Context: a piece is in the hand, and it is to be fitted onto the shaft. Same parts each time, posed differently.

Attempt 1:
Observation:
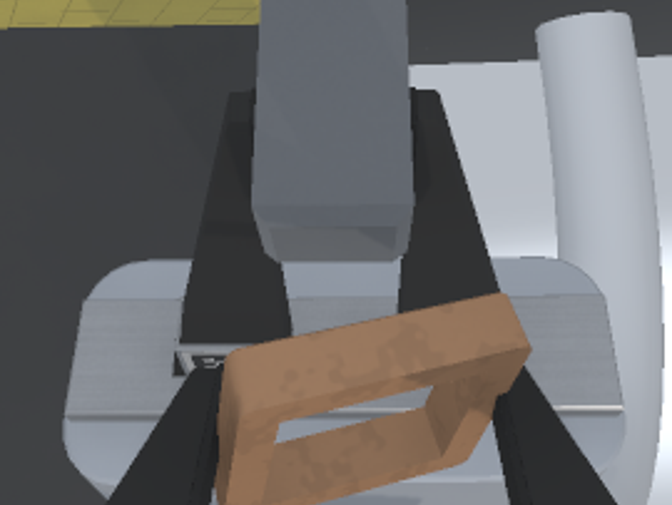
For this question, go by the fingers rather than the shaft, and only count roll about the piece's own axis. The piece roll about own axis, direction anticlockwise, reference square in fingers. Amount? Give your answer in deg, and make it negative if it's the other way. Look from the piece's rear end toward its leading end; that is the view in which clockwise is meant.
-9.5
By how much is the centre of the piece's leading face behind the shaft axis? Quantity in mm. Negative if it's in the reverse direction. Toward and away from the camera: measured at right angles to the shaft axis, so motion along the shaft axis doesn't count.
0
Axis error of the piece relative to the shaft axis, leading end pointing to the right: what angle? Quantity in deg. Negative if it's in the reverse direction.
-16.6
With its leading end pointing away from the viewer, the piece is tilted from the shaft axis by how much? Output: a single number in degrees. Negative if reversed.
13.8
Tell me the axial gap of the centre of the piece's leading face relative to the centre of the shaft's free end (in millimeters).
16

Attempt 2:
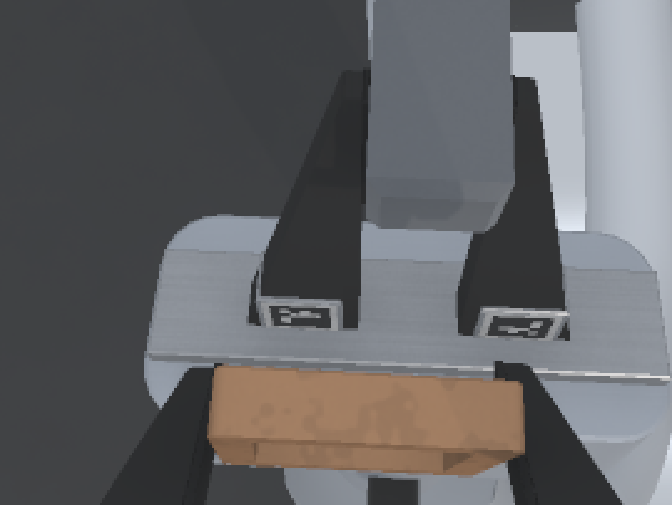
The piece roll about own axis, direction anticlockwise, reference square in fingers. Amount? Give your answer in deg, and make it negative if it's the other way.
-4.3
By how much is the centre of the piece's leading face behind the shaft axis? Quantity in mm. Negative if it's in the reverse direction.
-10
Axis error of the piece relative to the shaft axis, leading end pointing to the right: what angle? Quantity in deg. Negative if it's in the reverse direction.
-0.5
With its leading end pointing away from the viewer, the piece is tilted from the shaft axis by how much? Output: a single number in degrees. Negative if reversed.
2.1
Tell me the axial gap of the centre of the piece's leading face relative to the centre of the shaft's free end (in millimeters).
24

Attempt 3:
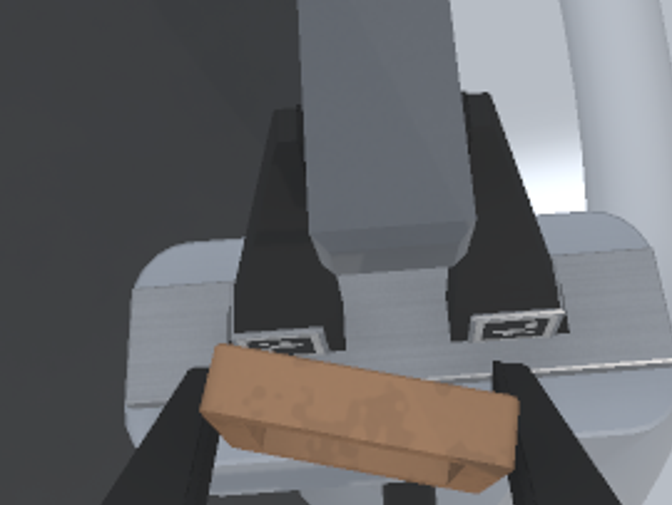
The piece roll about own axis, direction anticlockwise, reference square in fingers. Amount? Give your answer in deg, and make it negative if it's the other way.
-0.5
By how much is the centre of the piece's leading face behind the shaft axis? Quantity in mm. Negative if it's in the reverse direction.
1
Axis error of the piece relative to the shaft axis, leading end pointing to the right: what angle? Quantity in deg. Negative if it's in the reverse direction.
13.6
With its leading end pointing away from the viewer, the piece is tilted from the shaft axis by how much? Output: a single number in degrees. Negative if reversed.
6.1
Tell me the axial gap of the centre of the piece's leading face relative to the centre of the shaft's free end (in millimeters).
15

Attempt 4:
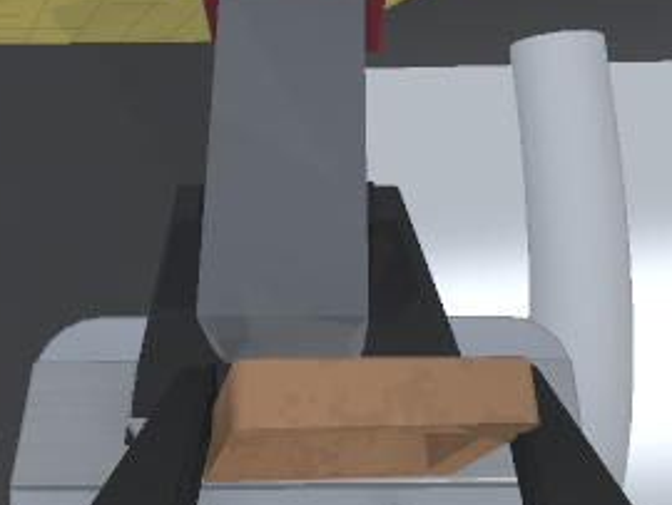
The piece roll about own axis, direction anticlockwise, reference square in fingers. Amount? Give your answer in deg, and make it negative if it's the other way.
-12.9
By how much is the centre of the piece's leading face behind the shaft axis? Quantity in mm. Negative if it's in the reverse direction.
0
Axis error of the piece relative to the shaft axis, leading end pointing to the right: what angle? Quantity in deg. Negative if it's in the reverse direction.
-3.0
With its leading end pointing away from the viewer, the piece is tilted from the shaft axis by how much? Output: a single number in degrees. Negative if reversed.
3.9
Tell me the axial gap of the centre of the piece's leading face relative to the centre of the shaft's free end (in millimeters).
5

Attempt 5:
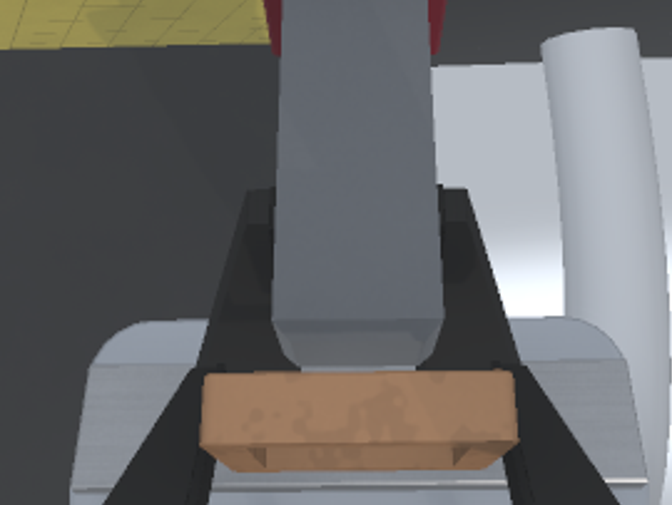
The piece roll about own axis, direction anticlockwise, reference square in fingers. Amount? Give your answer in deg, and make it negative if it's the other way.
0.0
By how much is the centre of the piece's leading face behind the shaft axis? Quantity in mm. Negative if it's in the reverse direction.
0
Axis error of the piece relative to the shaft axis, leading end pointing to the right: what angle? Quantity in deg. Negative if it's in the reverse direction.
0.0
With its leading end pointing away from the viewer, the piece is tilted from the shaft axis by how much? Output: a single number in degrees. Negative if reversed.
0.0
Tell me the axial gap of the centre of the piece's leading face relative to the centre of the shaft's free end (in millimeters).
4

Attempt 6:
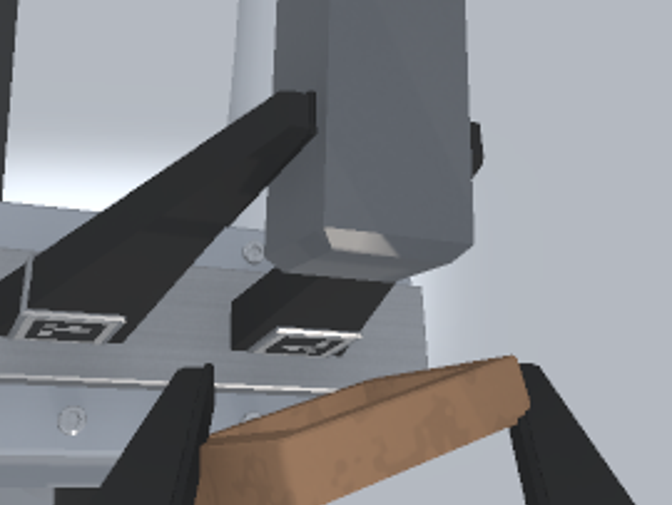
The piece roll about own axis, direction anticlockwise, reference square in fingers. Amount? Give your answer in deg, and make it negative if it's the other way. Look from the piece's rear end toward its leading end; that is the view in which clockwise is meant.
-32.6
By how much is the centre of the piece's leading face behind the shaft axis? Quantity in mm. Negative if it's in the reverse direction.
3
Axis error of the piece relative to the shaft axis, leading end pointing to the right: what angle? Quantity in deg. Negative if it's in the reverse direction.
-16.0
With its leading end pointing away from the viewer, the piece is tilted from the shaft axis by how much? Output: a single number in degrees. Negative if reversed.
-8.2
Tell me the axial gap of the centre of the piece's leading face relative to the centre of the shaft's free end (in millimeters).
15

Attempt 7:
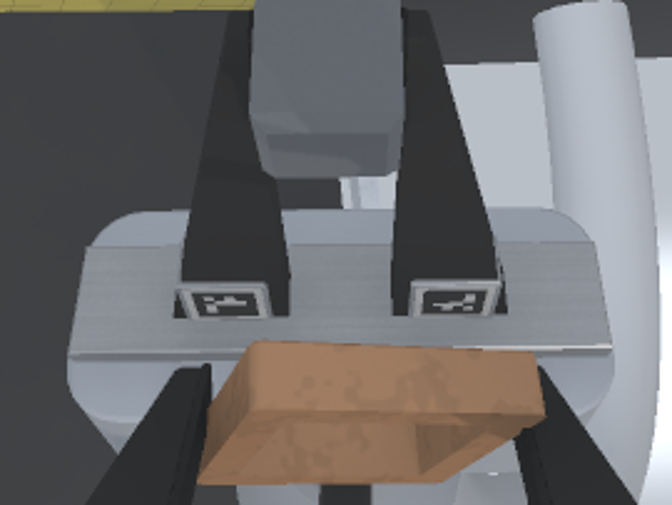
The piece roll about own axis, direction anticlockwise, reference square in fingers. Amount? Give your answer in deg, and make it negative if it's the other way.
-17.8
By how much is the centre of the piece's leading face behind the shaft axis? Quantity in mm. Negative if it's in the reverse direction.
1
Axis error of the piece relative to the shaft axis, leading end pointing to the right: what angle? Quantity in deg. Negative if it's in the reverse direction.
-3.1
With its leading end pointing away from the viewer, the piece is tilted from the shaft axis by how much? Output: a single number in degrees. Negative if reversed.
7.1
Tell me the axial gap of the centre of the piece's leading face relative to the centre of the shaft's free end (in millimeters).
28

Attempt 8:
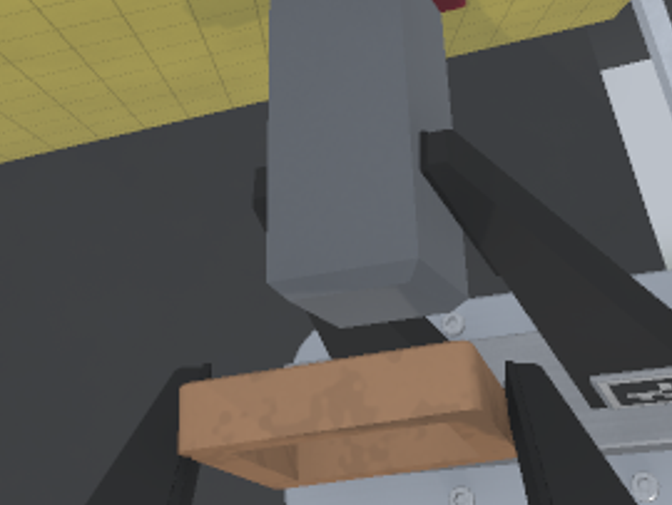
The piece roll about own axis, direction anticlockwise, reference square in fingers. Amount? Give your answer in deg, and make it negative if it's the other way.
15.2
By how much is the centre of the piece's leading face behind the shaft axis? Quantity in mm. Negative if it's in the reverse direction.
0
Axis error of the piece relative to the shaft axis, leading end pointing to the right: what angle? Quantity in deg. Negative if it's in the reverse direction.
-2.6
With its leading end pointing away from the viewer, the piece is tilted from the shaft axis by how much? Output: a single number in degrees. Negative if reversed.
2.4
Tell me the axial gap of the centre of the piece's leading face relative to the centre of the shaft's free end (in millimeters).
10
